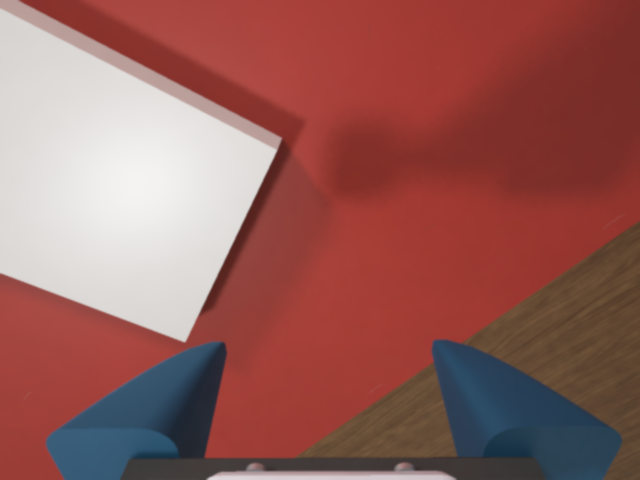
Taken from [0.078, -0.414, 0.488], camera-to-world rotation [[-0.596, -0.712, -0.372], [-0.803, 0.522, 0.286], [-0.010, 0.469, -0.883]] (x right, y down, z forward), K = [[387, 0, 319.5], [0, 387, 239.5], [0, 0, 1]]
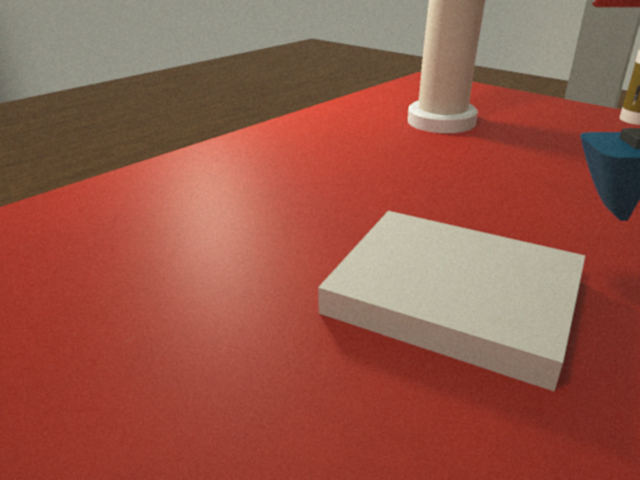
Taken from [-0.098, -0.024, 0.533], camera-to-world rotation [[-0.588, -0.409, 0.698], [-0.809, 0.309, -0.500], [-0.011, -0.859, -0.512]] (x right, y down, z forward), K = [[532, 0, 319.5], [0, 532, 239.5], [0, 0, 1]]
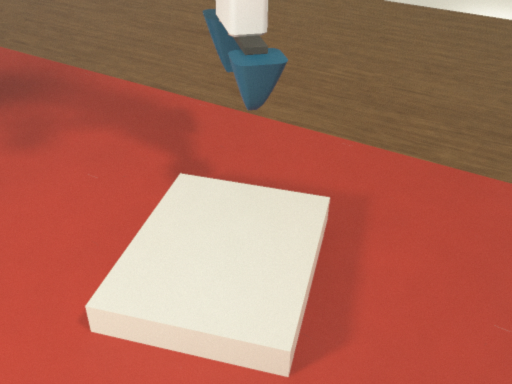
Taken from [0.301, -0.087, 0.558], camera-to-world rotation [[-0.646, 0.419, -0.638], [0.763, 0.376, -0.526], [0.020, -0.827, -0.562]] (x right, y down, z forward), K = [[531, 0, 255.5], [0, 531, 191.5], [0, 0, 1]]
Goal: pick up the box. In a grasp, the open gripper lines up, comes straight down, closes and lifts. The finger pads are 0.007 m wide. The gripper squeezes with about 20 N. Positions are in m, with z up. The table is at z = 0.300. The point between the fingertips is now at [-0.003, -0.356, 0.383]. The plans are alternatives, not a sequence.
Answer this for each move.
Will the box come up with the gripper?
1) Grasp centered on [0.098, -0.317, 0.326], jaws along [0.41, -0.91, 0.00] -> No
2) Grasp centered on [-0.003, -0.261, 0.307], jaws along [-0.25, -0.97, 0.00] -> No
